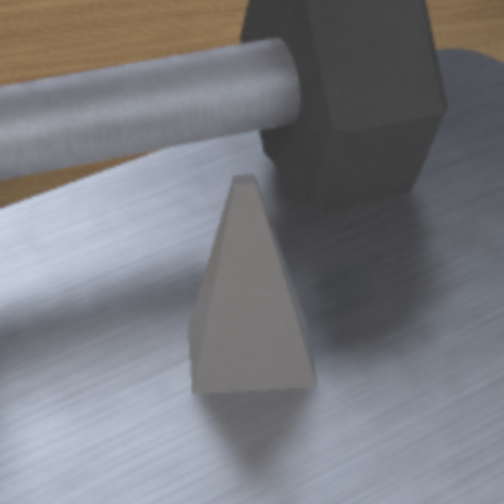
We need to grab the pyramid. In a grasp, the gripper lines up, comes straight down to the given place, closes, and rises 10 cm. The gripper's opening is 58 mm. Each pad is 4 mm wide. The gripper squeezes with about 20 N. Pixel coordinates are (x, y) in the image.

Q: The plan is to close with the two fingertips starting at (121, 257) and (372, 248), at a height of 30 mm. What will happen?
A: It's held firmly, and lifts cleanly.
